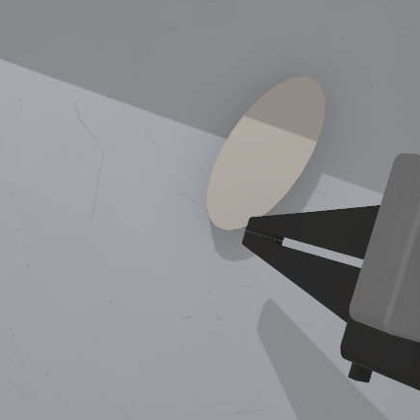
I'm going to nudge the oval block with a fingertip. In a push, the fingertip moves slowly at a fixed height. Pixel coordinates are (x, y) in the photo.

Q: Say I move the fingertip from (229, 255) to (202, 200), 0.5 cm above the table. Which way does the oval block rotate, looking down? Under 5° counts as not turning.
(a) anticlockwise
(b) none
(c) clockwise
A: c

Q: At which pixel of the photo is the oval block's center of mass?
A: (265, 154)
